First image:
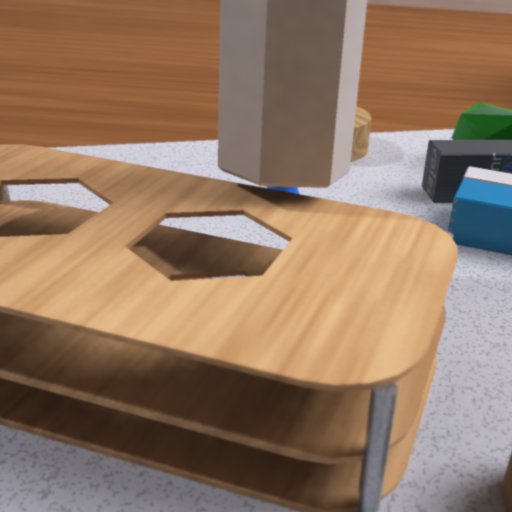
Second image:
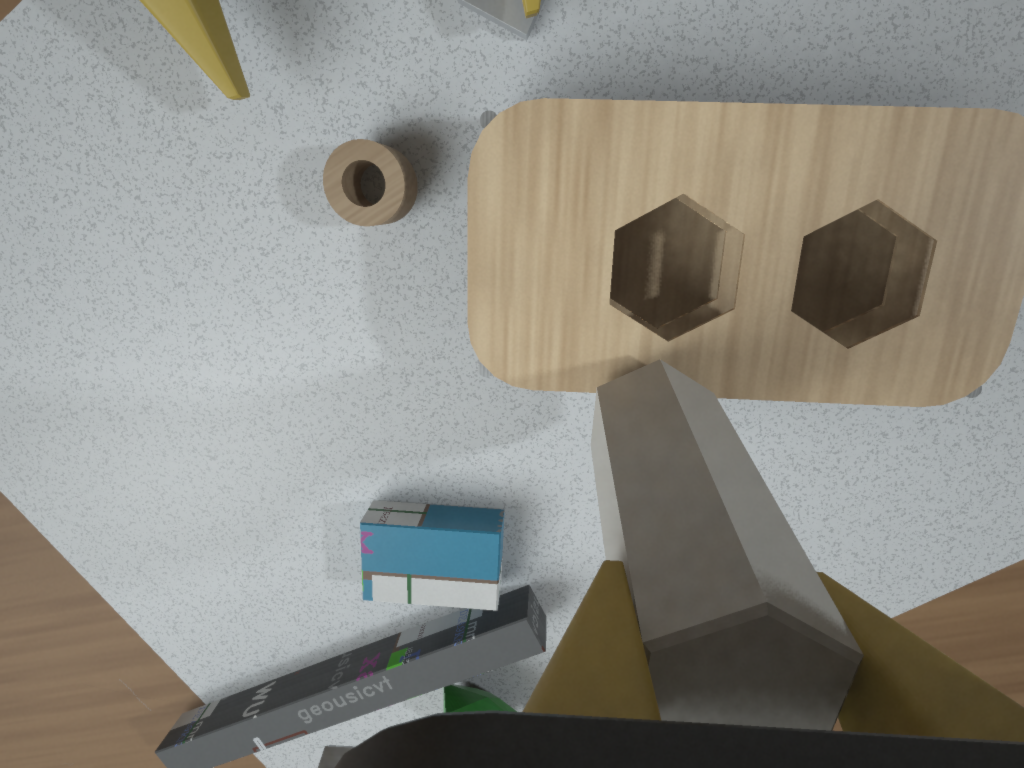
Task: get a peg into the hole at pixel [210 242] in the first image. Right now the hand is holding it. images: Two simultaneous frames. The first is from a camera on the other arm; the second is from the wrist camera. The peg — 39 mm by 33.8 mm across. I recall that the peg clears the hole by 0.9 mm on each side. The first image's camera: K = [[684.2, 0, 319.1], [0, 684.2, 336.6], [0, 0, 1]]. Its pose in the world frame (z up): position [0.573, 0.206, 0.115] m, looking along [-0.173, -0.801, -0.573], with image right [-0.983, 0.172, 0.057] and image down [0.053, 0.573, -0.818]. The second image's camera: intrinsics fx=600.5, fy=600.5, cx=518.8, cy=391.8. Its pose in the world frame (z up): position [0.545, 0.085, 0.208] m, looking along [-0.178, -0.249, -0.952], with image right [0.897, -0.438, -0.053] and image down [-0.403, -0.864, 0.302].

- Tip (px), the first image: (284, 173)
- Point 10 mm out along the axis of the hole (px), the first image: (209, 204)
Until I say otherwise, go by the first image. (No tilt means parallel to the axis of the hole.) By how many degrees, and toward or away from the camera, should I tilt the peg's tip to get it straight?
8.4 degrees, away from the camera.
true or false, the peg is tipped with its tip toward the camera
true
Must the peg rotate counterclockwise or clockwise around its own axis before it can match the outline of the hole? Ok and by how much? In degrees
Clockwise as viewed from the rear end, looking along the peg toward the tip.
0.9° counterclockwise
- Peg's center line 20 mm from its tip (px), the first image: (289, 101)
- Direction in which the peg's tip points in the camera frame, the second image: [0.04, -0.44, 0.90]
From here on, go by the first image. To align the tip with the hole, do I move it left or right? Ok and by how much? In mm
19.7 mm left
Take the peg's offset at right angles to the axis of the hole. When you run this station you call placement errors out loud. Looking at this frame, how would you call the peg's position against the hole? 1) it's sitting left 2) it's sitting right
2
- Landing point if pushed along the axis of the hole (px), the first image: (284, 182)
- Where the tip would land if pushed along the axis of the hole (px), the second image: (648, 414)
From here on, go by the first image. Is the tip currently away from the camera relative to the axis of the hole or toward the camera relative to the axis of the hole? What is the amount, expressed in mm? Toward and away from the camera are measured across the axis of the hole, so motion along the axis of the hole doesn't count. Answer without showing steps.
38.5 mm away
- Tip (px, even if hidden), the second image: (650, 417)
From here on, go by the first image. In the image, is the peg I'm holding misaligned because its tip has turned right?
No
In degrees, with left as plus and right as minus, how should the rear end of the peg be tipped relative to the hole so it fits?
+2.2°
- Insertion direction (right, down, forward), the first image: [-0.06, 0.82, 0.57]
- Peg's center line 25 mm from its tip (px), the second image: (665, 464)
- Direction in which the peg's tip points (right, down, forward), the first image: [-0.08, 0.89, 0.44]
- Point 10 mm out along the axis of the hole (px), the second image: (683, 274)
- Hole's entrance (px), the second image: (675, 270)
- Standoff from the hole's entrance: 2.9 mm
